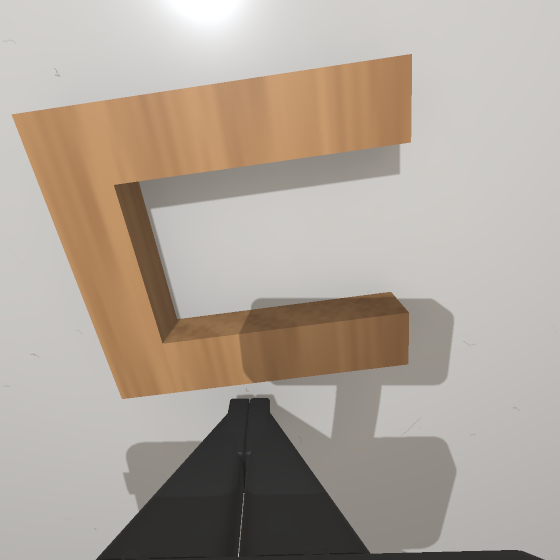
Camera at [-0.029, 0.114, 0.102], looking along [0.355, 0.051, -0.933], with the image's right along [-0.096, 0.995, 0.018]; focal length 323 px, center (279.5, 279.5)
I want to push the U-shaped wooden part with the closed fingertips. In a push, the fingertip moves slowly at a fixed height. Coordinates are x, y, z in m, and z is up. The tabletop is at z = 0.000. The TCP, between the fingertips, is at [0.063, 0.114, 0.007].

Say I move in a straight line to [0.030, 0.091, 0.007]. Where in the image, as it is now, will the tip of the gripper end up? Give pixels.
[188, 334]

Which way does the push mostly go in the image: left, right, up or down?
up

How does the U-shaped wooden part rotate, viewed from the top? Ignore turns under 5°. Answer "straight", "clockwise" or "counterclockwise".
clockwise

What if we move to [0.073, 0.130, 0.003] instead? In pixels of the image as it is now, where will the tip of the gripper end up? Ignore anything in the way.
[290, 430]

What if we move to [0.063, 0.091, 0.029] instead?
[171, 465]

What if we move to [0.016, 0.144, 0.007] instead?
[351, 311]

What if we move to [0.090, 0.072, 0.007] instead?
[140, 462]
